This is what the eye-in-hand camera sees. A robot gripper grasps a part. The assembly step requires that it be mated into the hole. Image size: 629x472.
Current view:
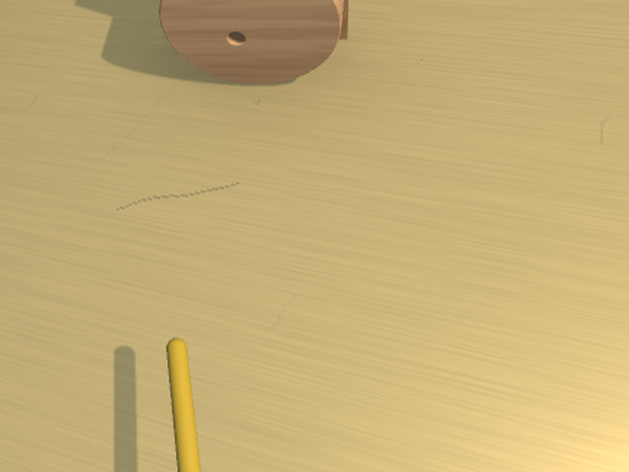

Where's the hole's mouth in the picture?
[236, 38]

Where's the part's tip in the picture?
[175, 339]

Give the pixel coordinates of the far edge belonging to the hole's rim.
[235, 44]

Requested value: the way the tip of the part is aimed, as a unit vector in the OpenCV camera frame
[-0.10, -0.78, 0.62]

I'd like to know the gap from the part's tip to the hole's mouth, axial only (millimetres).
86.8 mm

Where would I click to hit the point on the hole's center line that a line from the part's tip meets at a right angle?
[180, 343]

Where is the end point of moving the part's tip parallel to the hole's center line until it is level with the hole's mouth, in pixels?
[233, 32]

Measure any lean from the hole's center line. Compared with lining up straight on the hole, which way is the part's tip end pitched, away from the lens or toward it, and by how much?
Away from the lens, 9°

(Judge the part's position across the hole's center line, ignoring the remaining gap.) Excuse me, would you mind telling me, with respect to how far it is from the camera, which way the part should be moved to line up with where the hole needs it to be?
Farther from the camera

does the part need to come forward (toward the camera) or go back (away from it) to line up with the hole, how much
back, 2.3 mm

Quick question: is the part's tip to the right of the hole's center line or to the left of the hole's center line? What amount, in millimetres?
left, 1.1 mm
